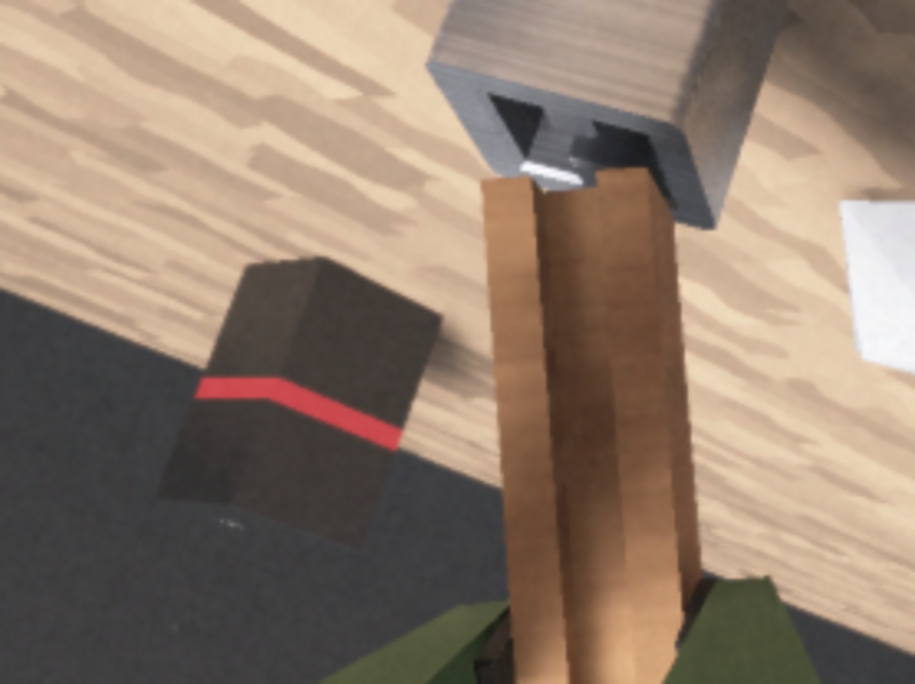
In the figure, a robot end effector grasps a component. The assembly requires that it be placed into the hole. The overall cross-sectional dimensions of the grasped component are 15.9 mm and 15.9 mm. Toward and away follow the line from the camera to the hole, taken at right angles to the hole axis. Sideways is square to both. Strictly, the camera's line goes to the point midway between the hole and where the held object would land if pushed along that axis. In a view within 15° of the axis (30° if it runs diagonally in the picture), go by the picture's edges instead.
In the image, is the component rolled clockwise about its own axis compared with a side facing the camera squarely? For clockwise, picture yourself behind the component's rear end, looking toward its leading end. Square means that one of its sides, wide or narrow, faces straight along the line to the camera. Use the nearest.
No

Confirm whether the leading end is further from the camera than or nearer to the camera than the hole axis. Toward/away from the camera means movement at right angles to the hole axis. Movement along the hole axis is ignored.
Nearer

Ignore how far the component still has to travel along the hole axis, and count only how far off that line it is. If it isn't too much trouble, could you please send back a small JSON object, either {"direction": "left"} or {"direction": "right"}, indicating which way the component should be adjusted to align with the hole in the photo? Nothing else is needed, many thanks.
{"direction": "left"}

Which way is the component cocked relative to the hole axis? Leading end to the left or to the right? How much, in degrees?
Left, 21°

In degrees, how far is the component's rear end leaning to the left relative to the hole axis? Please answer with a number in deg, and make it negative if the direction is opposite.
-21
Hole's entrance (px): x=580, y=152
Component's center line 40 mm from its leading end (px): x=611, y=586
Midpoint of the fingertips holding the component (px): x=622, y=613
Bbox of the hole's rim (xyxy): [486, 98, 668, 201]
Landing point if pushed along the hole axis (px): x=603, y=135
